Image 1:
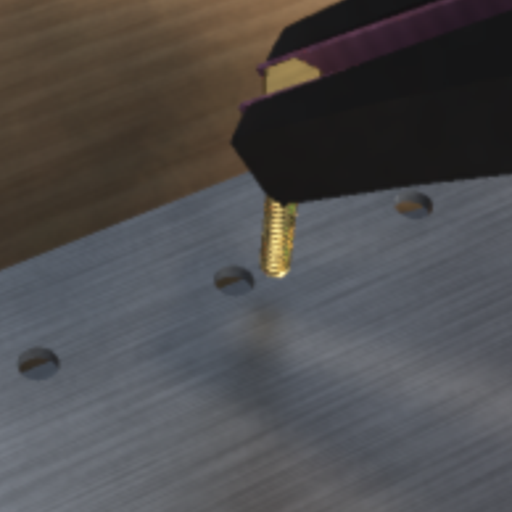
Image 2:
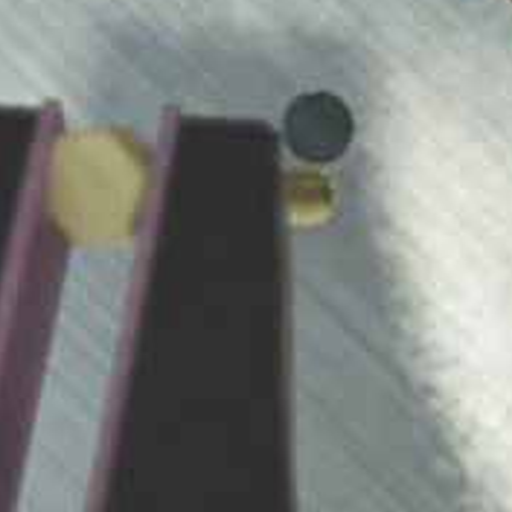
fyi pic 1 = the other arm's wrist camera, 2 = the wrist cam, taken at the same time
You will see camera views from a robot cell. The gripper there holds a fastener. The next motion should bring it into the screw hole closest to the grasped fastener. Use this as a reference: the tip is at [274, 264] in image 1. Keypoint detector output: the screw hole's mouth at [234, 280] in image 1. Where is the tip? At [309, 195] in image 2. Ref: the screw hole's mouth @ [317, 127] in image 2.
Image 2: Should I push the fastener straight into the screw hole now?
Not yet. Tilt the fastener's back end 11° to the right, pivoting on its tip. Move the fastener 3.5 mm toward the top of the picture. Then guide it straight in.
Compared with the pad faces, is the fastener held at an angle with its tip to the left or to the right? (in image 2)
right
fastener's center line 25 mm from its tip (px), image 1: [291, 100]
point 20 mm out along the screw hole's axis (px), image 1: [257, 127]
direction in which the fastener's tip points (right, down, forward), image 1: [0.08, 0.49, 0.87]
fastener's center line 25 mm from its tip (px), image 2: [114, 187]
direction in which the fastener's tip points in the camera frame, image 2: [0.31, -0.03, 0.95]
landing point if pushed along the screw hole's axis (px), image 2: [318, 195]
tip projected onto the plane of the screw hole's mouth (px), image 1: [270, 288]
